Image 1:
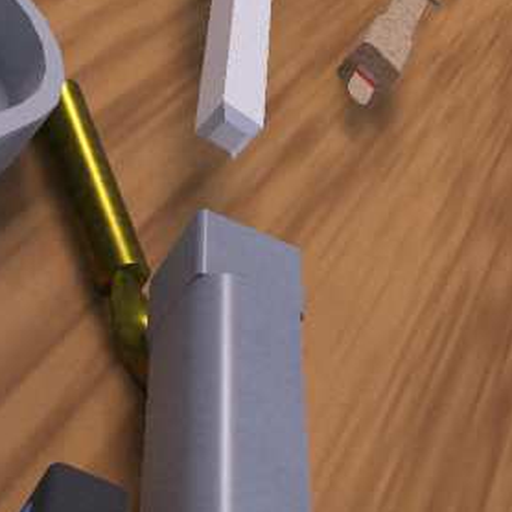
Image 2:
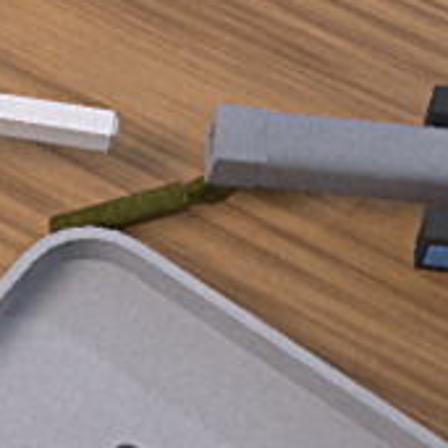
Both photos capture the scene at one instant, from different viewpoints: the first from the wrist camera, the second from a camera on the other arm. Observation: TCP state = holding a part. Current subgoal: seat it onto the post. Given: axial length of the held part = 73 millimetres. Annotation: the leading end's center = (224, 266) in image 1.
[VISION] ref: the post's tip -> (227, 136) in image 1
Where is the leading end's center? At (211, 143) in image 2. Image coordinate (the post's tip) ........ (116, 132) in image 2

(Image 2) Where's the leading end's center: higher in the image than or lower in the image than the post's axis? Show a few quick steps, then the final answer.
Leading end at (211, 143), post at (116, 132)
Gap along the axis ≈ 19.3 mm
Pushed straight on, it lands at (116, 128)
Its miss has a component of 3.7 px toward the top of the picture
Scale that way ≈ 4.93 px/mm
Offset = 3.7 / 4.93 = 0.8 mm
Answer: Higher
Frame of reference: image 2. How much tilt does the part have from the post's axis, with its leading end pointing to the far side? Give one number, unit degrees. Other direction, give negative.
-2
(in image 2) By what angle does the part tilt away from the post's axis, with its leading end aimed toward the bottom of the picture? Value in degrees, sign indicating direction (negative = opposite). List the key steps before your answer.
Leading end at (211, 143)
30 mm back along its center line: (359, 159)
If it were straight, that would be at (359, 167)
The difference has a component of 8.4 px toward the top of the picture
At about 4.98 px/mm, that's 8.4 / 4.98 = 1.7 mm
Its rear end leans asin(1.7 / 30) = 3° that way, so its leading end points toward the bottom of the picture
Answer: 3
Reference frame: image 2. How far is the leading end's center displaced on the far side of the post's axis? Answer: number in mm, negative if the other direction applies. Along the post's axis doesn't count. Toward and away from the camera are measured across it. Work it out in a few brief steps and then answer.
Image 2: leading end at (211, 143), post at (116, 132)
Image 1: leading end at (224, 266), post at (227, 136)
Let g be the gap along the axis, d the offset away from image 2's camera, and s the offset downward in image 2
s ≈ -0.7 mm
In image 2 it looks 19.3 mm out along the axis: 1.0 g - 0.02 d = 19.3
In image 1 it looks 13.9 mm out along the axis: 0.56 g + 0.83 d + 0.06 s = 13.9
Solving: g = 19.4 mm, d = 3.7 mm
Answer: 3.7
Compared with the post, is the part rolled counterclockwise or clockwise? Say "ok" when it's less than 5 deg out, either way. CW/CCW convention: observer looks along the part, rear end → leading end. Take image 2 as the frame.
Counterclockwise
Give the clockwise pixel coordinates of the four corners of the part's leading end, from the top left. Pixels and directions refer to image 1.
(200, 204), (303, 248), (246, 321), (147, 282)
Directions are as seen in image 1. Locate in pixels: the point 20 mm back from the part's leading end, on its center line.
(223, 403)
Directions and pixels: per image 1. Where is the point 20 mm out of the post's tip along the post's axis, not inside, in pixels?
(217, 242)
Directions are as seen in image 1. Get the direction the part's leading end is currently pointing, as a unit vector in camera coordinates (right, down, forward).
[0.02, -0.73, 0.68]
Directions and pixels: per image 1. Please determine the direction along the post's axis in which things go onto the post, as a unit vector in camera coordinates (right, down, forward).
[0.07, -0.71, 0.71]
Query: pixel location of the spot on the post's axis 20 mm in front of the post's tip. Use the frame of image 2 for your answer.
(215, 148)
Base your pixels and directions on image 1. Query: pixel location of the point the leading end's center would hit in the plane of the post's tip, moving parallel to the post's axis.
(233, 162)
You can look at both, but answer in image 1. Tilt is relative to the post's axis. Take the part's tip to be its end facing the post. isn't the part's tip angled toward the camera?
yes
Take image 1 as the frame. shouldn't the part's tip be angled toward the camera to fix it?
no
